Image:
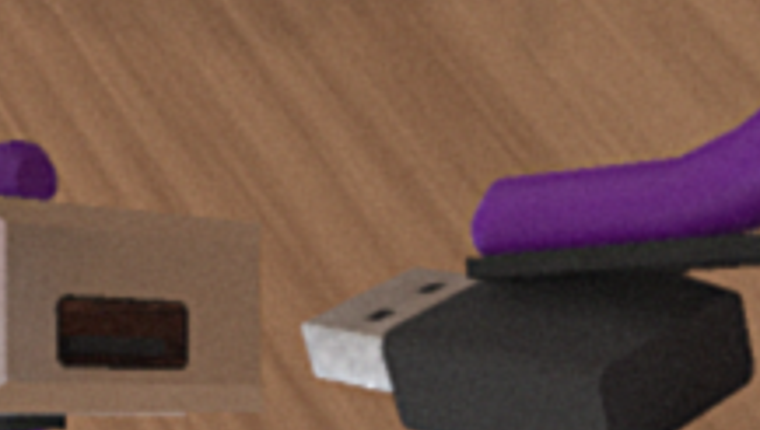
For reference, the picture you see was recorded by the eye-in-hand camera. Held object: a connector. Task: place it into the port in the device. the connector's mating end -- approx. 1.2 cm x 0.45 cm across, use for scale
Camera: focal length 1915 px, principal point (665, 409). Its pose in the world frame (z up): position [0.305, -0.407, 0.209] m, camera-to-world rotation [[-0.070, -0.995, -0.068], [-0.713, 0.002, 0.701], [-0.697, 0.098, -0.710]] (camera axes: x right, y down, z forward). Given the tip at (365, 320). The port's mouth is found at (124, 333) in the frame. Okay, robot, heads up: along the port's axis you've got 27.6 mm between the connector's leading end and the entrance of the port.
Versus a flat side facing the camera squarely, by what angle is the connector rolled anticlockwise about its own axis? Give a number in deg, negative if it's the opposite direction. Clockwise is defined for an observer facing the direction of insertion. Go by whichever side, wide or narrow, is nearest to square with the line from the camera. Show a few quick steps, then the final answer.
Across its tip, its midline runs from (358, 293) to (372, 346)
Square to the camera, that would run from (370, 291) to (360, 348)
So it's rolled about 31° anticlockwise
=> 31

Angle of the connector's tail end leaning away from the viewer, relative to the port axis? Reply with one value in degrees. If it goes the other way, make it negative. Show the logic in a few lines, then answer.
Tip at (365, 320)
30 mm back along its center line: (647, 370)
If it were straight, that would be at (669, 301)
The difference has a component of 20.9 px toward the viewer
At about 9.0 px/mm, that's 20.9 / 9.0 = 2.3 mm
Its tail end leans asin(2.3 / 30) = 4° that way, so its tip points away from the viewer
=> -4

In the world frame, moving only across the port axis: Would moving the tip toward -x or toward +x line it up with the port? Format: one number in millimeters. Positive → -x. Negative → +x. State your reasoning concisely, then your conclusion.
Move toward the bottom of the picture ≈ -0.1 mm, along [-1.00, 0.00, 0.02]
Move away from the viewer ≈ -2.2 mm, along [-0.02, 0.12, -0.99]
x: -0.1 × -1.0 + -2.2 × -0.02 = 0.1 mm
=> -0.1

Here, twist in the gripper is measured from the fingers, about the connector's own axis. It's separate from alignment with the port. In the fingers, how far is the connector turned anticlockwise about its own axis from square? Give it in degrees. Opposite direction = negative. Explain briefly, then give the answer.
Across its tip, its midline runs from (358, 293) to (372, 346)
Square in the fingers, that would run from (367, 291) to (362, 348)
So it's rolled about 25° anticlockwise
=> 25

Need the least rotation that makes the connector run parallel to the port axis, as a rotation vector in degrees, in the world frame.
[5, -1, 9]

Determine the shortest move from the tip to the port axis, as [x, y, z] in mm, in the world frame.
[0.1, -0.3, 2.1]

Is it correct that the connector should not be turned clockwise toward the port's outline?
No

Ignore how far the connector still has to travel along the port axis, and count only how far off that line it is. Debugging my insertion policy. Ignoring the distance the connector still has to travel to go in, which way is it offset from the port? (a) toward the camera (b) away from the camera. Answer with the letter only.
b

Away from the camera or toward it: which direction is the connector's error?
Away from the camera.

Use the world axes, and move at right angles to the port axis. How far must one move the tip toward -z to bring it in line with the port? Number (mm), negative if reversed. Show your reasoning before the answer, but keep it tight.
Move toward the bottom of the picture ≈ -0.1 mm, along [-1.00, 0.00, 0.02]
Move away from the viewer ≈ -2.2 mm, along [-0.02, 0.12, -0.99]
z: -0.1 × 0.02 + -2.2 × -0.99 = 2.2 mm
=> -2.2

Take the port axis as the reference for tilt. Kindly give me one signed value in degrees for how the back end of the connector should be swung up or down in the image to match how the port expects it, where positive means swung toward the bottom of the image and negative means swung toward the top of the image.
-9°

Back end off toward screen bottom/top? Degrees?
Toward screen bottom, 9°
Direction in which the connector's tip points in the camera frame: [-0.74, -0.14, 0.66]
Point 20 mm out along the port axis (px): (279, 324)
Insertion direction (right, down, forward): [-0.79, 0.01, 0.61]
